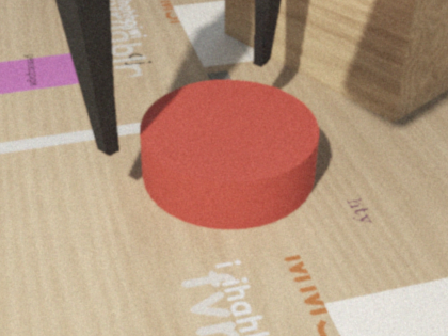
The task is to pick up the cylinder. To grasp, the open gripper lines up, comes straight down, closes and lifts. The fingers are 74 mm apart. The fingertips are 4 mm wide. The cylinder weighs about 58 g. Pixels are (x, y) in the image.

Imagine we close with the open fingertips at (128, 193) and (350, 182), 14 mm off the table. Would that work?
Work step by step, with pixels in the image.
Way in: clear.
The fingers overlap it by 7 mm from their tips.
They meet a corner or a slope.
That's too steep for friction to hold.
Answer: No.
